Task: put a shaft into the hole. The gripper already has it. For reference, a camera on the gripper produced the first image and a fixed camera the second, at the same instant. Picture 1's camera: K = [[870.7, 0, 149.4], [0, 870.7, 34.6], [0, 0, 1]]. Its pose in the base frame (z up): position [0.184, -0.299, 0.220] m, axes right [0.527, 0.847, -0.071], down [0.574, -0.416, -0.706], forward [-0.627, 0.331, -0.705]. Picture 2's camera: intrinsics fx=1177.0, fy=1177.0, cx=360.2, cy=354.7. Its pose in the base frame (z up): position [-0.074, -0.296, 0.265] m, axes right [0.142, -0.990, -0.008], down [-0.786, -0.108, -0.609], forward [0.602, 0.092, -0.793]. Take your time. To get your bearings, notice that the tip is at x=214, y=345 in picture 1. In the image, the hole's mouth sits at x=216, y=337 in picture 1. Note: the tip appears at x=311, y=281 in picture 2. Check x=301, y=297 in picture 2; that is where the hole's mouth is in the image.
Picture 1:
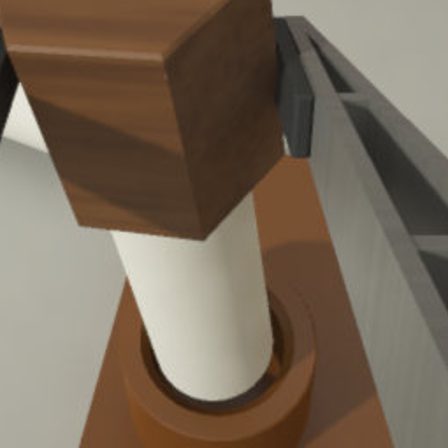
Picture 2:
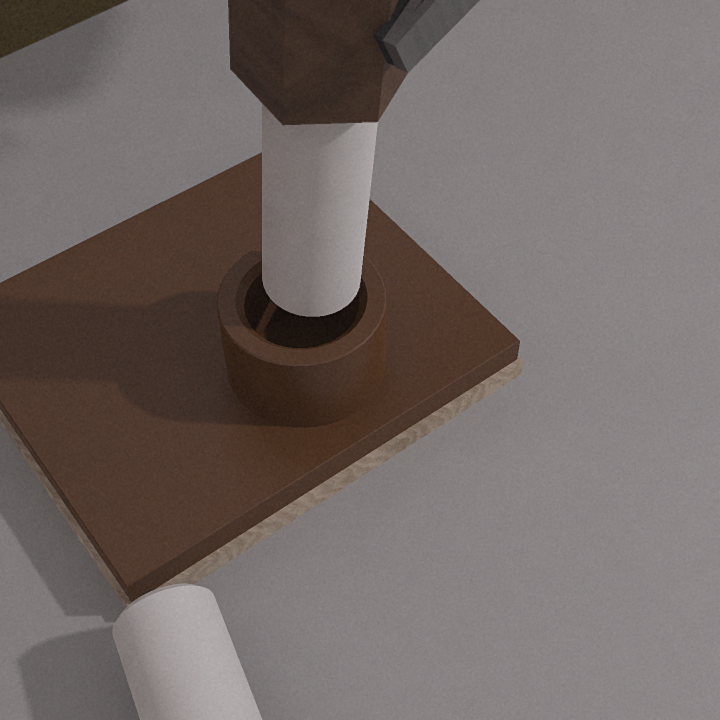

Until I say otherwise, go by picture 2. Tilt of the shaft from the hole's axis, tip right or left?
Left
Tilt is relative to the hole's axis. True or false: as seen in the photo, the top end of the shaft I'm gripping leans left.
False
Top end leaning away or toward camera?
toward
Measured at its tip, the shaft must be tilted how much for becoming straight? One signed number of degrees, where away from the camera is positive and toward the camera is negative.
-3.4°
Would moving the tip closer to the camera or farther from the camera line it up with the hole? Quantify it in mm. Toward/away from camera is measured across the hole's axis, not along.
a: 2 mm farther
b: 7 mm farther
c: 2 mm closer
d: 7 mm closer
c
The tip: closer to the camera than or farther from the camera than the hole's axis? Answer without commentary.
Farther
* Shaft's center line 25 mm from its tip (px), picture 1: x=200, y=286
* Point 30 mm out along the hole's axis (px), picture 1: x=214, y=265
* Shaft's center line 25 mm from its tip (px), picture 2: x=314, y=214
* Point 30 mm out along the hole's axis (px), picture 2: x=295, y=212
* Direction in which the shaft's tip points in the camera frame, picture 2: [-0.07, 0.56, 0.82]
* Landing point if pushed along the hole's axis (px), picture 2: x=311, y=290
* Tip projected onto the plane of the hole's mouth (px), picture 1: x=215, y=352
